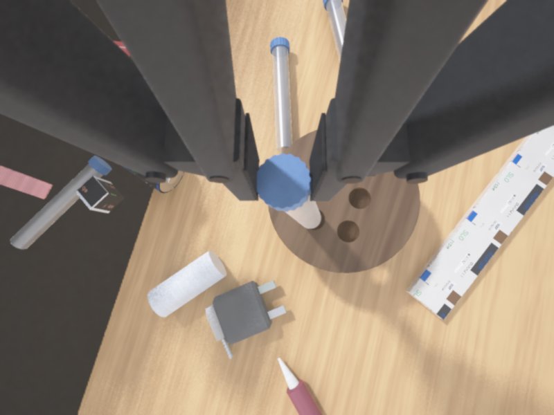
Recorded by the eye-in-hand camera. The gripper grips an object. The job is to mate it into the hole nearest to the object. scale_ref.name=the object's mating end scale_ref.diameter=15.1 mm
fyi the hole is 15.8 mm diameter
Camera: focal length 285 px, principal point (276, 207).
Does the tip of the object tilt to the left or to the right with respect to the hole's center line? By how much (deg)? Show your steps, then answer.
Tip at (310, 218)
50 mm back along its center line: (302, 207)
If it were straight, that would be at (314, 207)
The difference has a component of 11.9 px to the left
At about 1.9 px/mm, that's 11.9 / 1.9 = 6.3 mm
Its tail end leans asin(6.3 / 50) = 7° that way, so its tip points to the right
Answer: right, 7°
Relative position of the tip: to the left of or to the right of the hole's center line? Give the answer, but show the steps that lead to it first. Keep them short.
Tip at (310, 218), hole at (314, 219)
Gap along the axis ≈ 7.6 mm
Pushed straight in, it lands at (309, 219)
Its miss has a component of 4.4 px to the left
Scale that way ≈ 1.39 px/mm
Offset = 4.4 / 1.39 = 3.2 mm
Answer: left
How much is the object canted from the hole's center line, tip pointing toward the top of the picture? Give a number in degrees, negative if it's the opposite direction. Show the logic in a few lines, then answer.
Tip at (310, 218)
50 mm back along its center line: (302, 207)
If it were straight, that would be at (314, 207)
The difference has a component of 0.5 px toward the top of the picture
At about 1.87 px/mm, that's 0.5 / 1.87 = 0.3 mm
Its tail end leans asin(0.3 / 50) = 0° that way
Answer: 0
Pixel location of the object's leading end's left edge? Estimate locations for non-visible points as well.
(300, 218)
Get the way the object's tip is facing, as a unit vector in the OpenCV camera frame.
[0.20, 0.15, 0.97]
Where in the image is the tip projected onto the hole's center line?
(314, 217)
